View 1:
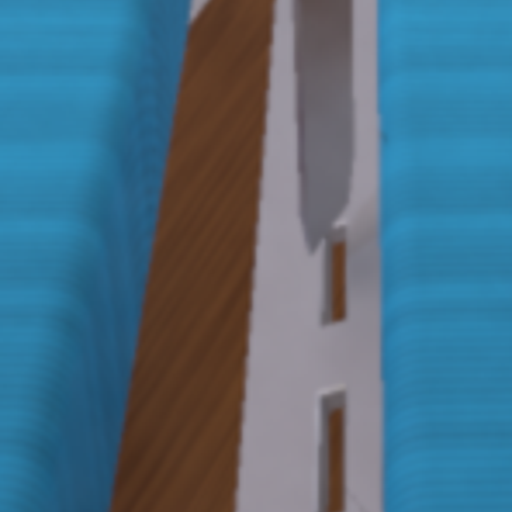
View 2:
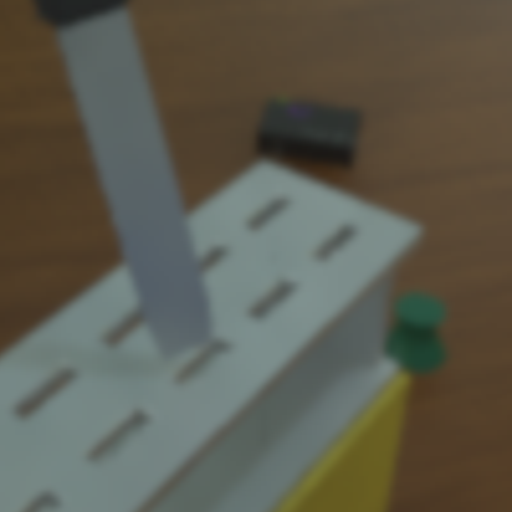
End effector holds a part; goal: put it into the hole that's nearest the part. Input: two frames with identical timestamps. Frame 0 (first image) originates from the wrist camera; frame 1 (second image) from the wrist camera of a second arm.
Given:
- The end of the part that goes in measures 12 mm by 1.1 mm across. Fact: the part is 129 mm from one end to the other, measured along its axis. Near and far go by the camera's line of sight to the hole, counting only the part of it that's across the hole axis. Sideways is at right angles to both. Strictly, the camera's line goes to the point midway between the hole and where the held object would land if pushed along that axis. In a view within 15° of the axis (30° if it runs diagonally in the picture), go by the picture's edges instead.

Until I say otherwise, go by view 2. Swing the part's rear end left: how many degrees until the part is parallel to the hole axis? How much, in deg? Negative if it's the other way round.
-18

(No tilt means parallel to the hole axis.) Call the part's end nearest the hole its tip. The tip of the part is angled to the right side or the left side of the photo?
It is angled to the right side.

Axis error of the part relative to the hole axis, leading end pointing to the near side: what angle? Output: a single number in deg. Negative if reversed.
11

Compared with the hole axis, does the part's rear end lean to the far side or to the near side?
Far side

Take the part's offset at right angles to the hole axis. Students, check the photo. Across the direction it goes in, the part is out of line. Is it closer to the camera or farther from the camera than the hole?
Closer

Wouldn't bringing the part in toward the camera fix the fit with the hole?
No

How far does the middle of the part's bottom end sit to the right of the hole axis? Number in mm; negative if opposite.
-2

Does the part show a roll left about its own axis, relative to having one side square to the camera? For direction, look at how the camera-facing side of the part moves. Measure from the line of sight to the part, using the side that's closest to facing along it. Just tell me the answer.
No

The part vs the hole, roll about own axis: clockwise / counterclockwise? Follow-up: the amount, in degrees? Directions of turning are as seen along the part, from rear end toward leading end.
Clockwise, 30°

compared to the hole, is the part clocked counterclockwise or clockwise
clockwise

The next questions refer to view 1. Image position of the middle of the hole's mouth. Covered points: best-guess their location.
[333, 271]

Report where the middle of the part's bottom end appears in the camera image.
[328, 228]

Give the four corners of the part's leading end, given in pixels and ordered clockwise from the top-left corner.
[345, 201], [348, 203], [311, 256], [308, 254]

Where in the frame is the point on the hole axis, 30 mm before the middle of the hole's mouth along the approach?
[244, 116]

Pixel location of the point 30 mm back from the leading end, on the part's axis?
[324, 55]

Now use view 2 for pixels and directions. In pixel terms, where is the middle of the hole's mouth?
[202, 360]

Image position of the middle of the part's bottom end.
[188, 350]

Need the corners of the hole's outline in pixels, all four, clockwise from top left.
[170, 377], [217, 336], [232, 344], [185, 386]

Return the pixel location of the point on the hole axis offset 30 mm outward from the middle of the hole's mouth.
[212, 222]

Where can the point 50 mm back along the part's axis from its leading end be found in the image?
[110, 85]

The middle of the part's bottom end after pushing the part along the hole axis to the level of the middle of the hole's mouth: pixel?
[187, 368]

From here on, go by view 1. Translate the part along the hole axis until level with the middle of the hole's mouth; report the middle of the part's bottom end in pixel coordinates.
[340, 248]

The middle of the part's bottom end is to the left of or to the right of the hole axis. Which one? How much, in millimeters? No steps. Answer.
Right, 2 mm
